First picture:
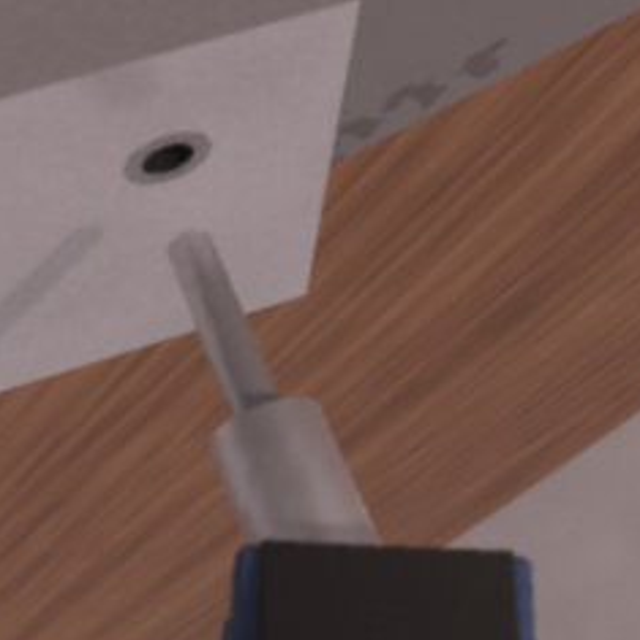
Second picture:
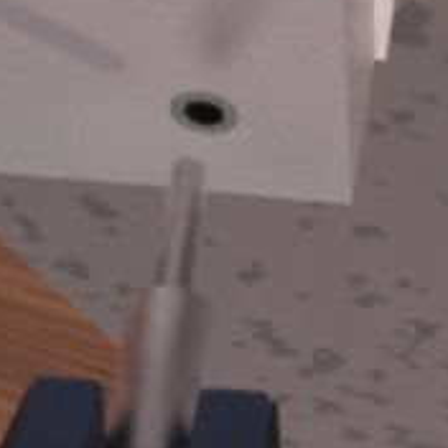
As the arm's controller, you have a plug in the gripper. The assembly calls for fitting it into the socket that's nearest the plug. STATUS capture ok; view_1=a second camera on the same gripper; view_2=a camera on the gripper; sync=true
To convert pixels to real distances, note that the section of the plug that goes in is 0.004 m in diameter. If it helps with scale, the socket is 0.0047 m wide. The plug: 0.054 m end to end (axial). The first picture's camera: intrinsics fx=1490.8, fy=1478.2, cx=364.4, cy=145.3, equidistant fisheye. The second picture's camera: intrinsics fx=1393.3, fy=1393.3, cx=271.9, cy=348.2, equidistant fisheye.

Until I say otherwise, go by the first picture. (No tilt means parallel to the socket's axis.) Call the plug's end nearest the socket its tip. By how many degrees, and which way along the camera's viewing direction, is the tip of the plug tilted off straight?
5° away from the camera
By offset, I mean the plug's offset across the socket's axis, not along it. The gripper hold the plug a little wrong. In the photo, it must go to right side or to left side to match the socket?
Right side
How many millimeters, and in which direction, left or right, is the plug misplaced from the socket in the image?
1.0 mm, left
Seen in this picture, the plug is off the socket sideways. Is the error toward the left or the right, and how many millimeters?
Toward the left, 1.0 mm
